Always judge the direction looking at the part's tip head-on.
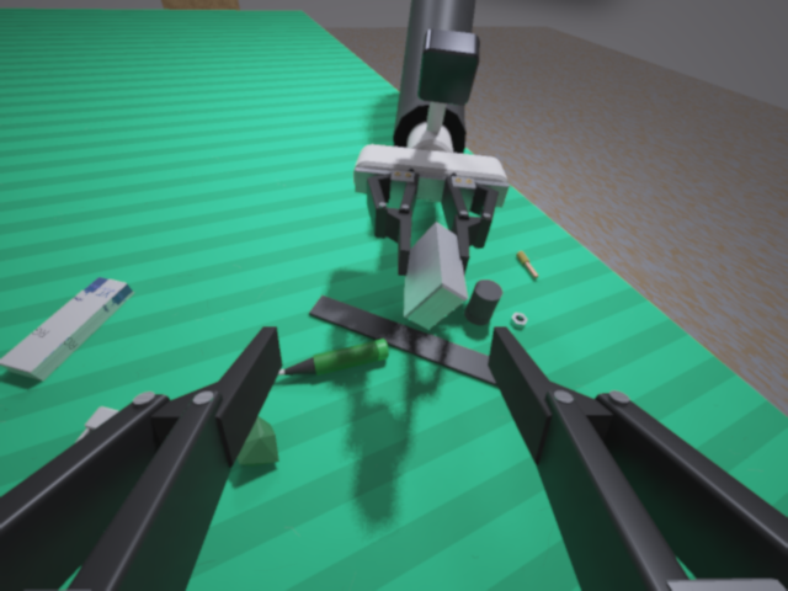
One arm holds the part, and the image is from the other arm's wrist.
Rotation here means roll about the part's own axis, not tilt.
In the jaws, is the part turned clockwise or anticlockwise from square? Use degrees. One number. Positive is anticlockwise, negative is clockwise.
-31.5

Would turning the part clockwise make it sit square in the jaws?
No

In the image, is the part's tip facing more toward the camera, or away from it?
Toward
